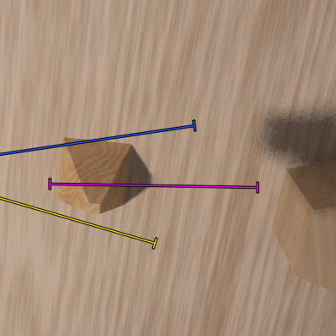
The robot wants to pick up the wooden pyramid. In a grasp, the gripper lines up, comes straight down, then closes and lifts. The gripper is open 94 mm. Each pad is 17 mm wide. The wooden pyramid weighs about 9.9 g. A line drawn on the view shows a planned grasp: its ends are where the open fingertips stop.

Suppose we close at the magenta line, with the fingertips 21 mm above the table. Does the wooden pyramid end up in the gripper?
Yes.
